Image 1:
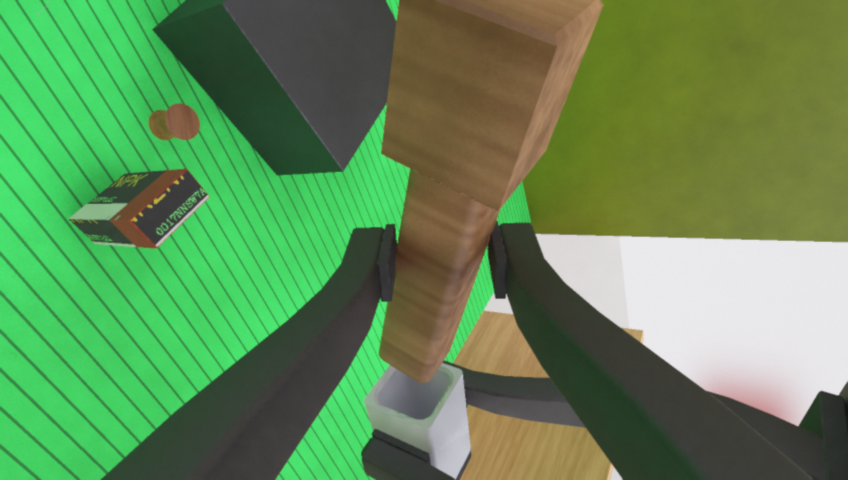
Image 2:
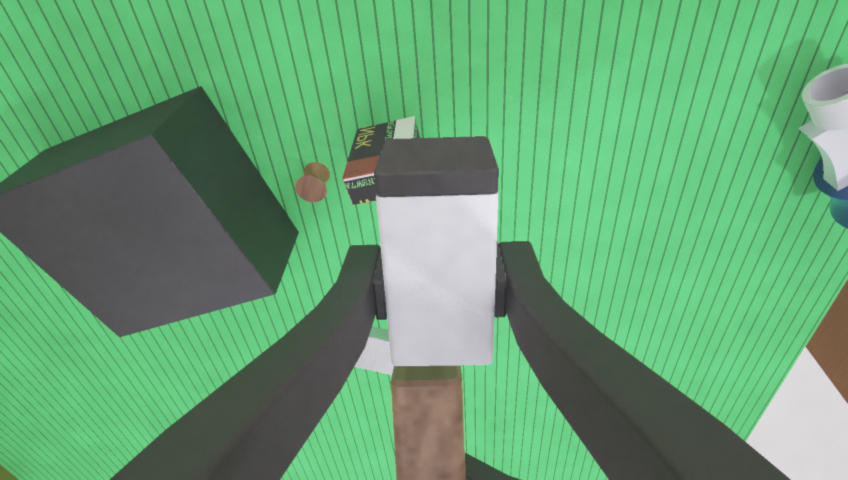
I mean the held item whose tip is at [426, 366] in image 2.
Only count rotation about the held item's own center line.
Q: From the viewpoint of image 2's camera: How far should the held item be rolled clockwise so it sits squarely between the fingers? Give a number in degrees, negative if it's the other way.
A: 29.4
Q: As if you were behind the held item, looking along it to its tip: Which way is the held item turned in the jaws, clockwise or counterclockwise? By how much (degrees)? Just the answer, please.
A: 29.4 deg clockwise
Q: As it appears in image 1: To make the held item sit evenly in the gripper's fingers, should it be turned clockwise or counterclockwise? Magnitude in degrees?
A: 29.4 deg counterclockwise
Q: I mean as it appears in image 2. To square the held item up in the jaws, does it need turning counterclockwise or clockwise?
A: Clockwise
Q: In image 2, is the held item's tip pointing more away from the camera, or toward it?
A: Toward
